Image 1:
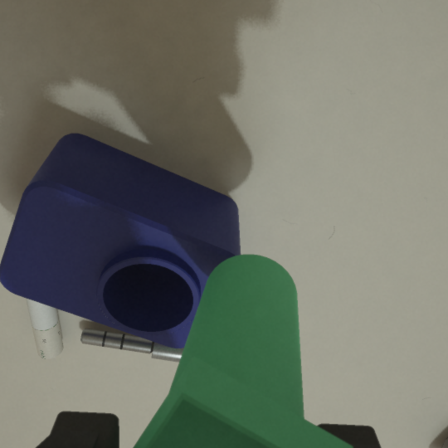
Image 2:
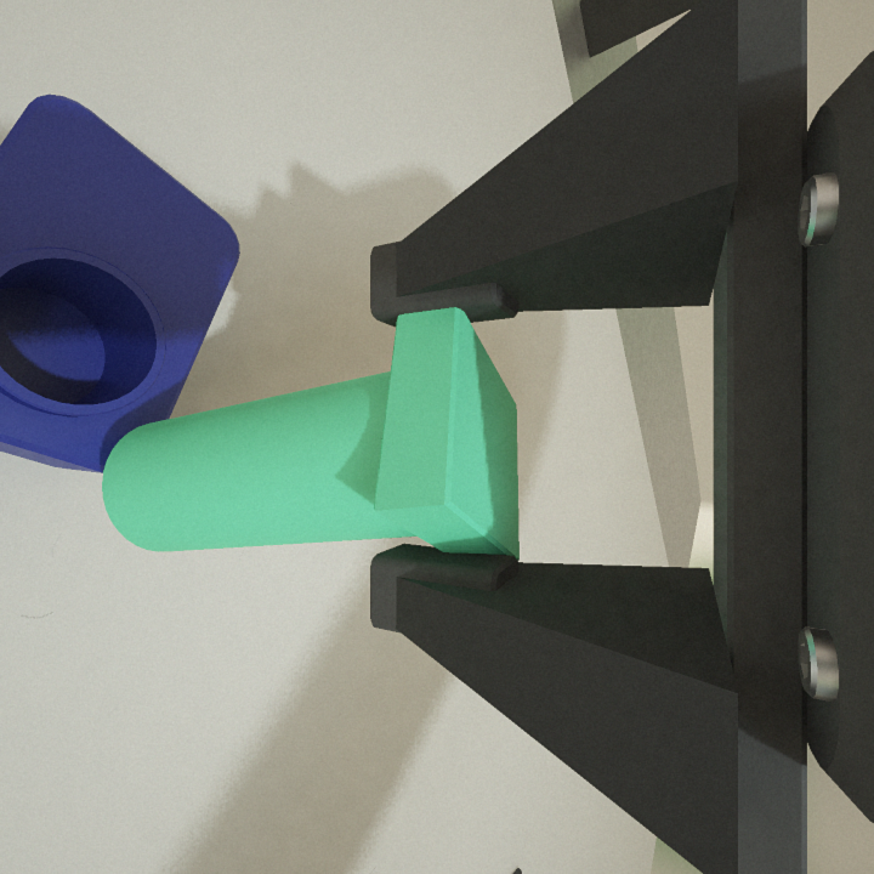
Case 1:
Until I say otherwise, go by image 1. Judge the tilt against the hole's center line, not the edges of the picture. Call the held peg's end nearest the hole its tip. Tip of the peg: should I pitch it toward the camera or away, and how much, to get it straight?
Toward, 14°
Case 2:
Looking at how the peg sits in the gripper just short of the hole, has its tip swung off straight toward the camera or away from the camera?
Its tip has swung 14° away from the camera.
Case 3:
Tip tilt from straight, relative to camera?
14° away from the camera.
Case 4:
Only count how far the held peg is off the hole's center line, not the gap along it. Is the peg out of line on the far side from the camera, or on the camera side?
On the camera side, 12 mm.
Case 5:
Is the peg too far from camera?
No
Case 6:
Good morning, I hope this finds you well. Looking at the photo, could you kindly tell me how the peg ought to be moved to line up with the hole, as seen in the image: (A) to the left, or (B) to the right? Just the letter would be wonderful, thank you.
A
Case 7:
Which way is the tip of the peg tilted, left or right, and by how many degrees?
Right, 8 degrees
